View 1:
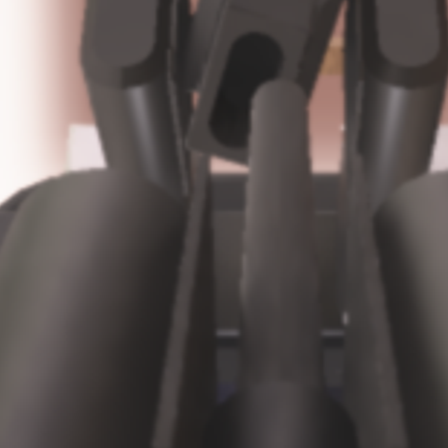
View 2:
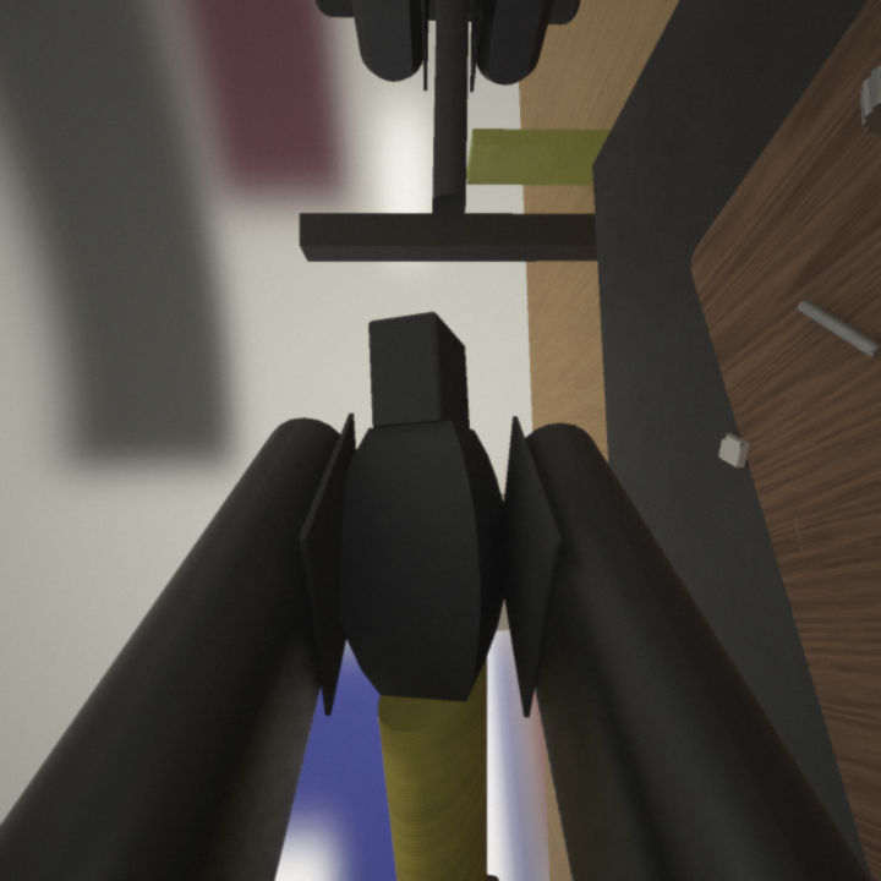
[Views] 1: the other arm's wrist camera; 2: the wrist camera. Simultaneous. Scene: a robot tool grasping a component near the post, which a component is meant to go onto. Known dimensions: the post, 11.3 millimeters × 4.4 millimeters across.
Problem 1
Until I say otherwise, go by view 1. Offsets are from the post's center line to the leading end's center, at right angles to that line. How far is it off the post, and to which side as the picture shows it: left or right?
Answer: 3.2 mm to the left

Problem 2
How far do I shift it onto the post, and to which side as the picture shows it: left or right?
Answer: 3.2 mm to the right

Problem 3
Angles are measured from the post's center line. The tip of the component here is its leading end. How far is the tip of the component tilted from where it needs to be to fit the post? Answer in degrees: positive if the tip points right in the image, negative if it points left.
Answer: -4°

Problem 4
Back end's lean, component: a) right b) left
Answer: a

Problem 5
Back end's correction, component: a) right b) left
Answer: b

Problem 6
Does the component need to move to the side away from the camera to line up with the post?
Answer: No

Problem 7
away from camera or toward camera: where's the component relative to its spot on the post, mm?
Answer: away from camera, 2.1 mm

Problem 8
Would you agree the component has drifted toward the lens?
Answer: No
